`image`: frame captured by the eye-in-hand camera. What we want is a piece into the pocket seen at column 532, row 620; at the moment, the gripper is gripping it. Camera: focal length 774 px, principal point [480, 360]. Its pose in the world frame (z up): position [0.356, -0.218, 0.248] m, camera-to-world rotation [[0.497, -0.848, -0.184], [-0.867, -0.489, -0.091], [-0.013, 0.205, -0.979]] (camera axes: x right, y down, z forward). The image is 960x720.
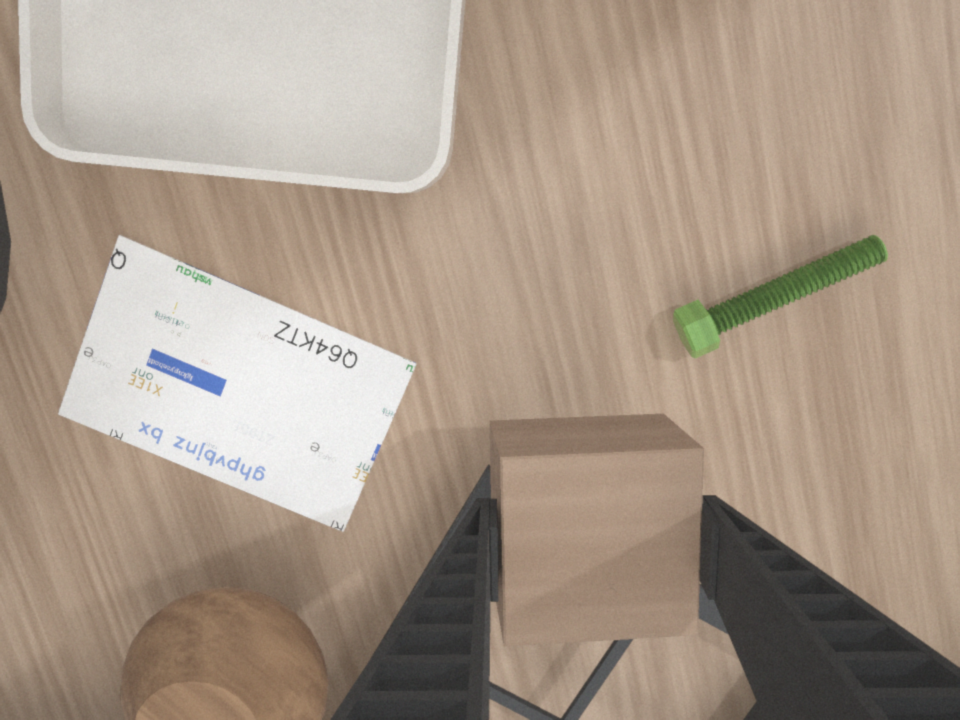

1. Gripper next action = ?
Tilt the piece's rear end 5° left, pivoting on its leading end. Roll it 31° clockwise, as seen from its rear end. Shift the piece 0.0166 m left and 0.0373 m away from the camera. Then slide it straight in.
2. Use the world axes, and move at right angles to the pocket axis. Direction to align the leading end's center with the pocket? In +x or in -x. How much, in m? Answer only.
-x, 0.0392 m
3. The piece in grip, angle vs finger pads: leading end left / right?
Left
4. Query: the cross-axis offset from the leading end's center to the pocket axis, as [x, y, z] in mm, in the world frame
[-39.2, -11.3, 0.0]
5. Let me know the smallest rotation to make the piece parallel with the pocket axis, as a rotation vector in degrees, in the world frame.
[-4, -3, 0]
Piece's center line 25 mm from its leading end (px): [598, 542]
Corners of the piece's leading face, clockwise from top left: [491, 421], [661, 414], [657, 573], [494, 581]
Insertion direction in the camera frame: [0.01, -0.21, 0.98]
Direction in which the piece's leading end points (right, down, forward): [-0.07, -0.19, 0.98]
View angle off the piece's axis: 24°
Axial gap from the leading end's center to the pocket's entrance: 0.0115 m
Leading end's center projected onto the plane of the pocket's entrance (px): [571, 482]
